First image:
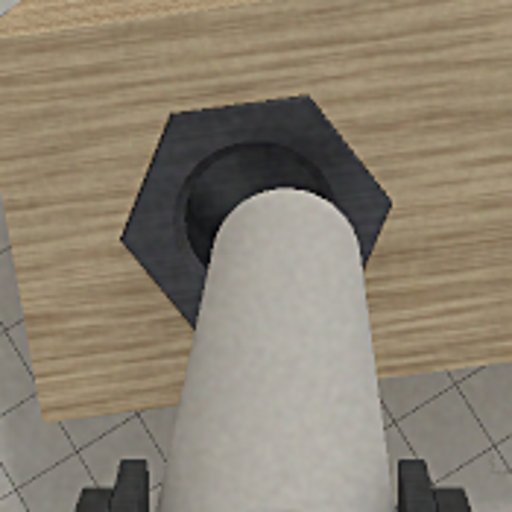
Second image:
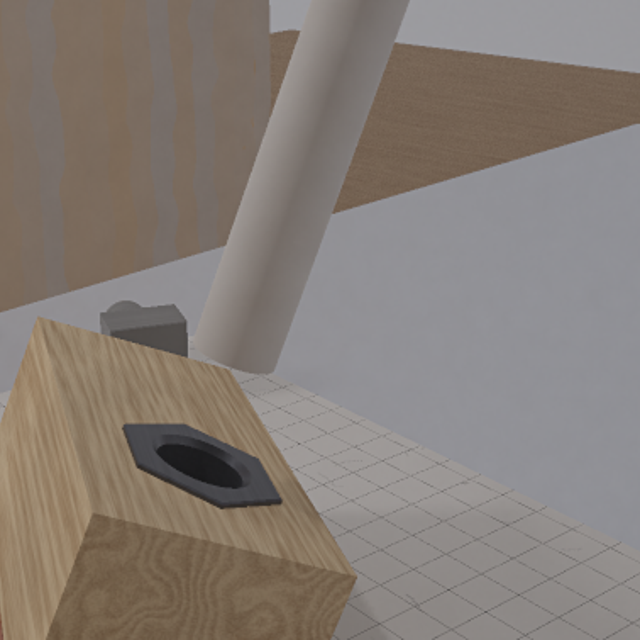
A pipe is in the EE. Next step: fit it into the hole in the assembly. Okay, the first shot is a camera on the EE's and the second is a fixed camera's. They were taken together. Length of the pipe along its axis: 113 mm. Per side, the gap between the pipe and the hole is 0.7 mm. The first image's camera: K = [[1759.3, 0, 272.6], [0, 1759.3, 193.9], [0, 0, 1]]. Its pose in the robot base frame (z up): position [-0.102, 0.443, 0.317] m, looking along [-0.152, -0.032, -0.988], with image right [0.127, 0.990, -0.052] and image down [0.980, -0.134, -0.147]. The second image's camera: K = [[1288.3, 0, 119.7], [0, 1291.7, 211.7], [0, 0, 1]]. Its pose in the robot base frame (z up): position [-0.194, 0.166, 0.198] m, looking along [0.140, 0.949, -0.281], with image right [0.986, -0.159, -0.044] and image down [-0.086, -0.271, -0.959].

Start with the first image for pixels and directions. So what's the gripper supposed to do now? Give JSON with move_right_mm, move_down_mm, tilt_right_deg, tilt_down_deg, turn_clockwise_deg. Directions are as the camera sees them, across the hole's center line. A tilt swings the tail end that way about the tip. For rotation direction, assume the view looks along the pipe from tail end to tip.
{"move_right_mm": -4.3, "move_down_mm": 1.1, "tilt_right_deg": 1, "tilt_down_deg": 2, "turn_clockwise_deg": 0}
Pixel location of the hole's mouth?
(256, 222)
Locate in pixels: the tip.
(286, 261)
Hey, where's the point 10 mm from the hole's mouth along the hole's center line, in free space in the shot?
(255, 239)
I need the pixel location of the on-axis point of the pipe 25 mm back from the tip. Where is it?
(284, 311)
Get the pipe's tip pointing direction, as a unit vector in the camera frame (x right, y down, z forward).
[0.02, -0.20, 0.98]
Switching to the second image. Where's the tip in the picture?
(233, 354)
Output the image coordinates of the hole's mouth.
(202, 460)
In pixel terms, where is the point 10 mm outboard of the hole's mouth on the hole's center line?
(217, 422)
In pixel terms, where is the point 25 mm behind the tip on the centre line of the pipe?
(269, 255)
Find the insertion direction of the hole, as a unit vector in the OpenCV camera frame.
[-0.33, 0.92, 0.21]
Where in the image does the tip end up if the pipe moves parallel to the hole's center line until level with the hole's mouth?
(196, 451)
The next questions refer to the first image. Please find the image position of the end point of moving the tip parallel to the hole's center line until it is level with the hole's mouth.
(285, 215)
